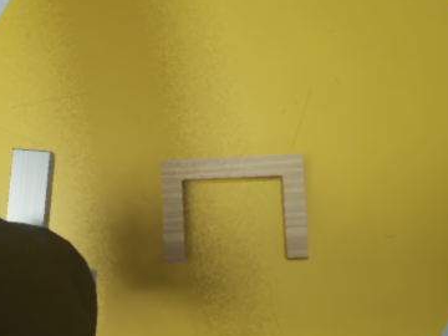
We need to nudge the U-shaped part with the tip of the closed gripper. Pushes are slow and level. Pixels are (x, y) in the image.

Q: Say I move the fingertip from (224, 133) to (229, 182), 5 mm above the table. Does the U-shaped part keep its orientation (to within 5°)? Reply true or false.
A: true
